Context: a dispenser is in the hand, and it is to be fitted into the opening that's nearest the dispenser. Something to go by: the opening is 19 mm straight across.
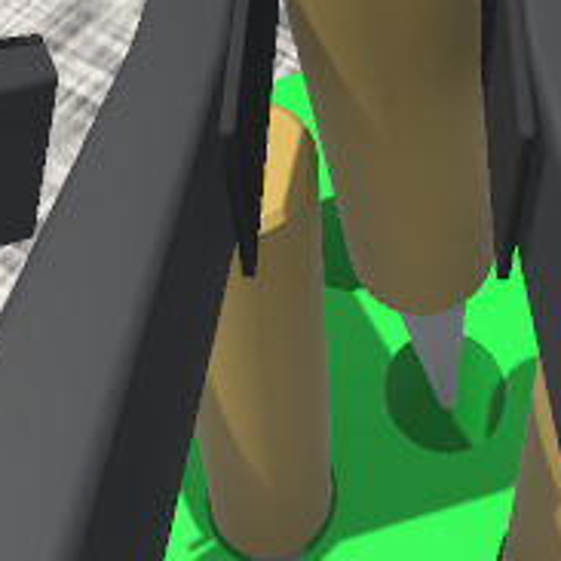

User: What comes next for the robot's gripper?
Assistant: Swing the dispenser's rear end 5° to the right and 8° further from the camera, pivoting on its tip. Move the dispenser 4 mm further from the camera. Then slide it straight in.
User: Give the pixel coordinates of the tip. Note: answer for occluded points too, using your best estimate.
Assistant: (447, 400)
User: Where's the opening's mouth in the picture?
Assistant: (445, 389)
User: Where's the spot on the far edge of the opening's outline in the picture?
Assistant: (450, 331)
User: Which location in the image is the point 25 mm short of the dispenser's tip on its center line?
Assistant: (436, 333)
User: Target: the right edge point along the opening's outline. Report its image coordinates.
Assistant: (506, 397)
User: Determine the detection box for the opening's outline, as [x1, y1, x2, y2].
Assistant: [384, 331, 506, 452]
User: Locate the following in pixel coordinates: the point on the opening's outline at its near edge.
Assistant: (439, 452)
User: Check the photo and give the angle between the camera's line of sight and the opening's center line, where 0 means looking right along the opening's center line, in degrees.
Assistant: 26
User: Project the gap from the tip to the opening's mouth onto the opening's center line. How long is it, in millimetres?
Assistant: 4 mm
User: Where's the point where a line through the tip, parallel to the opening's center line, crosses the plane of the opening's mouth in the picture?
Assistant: (446, 414)
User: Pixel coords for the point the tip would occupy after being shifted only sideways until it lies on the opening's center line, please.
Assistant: (446, 374)
